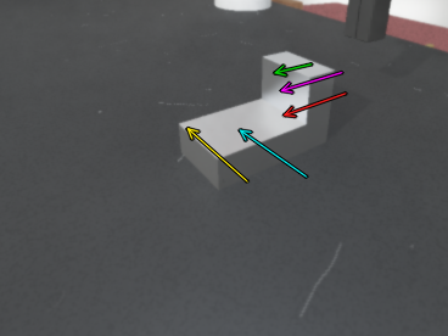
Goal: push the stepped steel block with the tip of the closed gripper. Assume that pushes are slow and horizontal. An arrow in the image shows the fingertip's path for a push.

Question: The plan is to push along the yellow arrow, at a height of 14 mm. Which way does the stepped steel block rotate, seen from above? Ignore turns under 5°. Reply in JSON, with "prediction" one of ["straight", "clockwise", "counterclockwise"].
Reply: {"prediction": "clockwise"}
